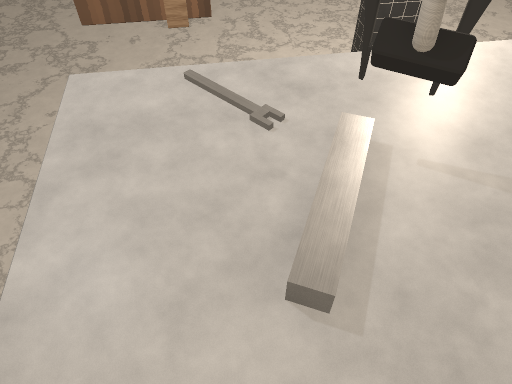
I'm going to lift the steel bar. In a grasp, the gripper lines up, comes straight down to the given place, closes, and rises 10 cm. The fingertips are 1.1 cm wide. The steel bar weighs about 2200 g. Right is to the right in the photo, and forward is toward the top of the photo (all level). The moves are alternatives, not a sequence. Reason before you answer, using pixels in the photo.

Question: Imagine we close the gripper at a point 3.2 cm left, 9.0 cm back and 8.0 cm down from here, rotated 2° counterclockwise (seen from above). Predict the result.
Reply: Open fingertips: (331, 197) and (396, 215)
Their height above the table: 0.9 cm
Way in: a finger hits the steel bar at (333, 185).
Answer: A finger hits the steel bar on the way in.

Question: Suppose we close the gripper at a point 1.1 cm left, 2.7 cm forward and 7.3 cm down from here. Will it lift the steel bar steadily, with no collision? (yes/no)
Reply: Open fingertips: (337, 119) and (390, 133)
Their height above the table: 1.5 cm
Way in: clear.
The fingers overlap it by 1.7 cm from their tips.
They meet a corner or a slope.
That's too steep for friction to hold.
Answer: no

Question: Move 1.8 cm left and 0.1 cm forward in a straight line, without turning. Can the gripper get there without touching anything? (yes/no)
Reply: Path of the gripper's tip: (395, 84) to (377, 84)
Height above the table: 8.9 cm to 8.9 cm
Nothing is in the way.
Answer: yes
